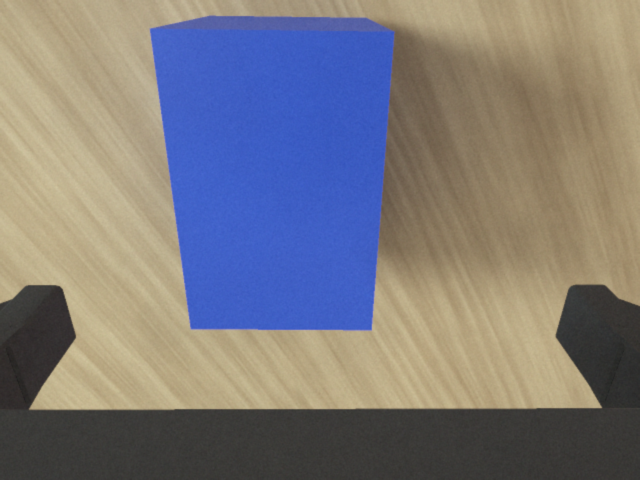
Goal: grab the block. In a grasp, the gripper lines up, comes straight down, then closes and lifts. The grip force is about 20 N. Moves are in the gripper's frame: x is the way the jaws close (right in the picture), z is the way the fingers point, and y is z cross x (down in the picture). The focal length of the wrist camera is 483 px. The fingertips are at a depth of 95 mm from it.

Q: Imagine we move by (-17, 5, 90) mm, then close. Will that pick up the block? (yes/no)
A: yes
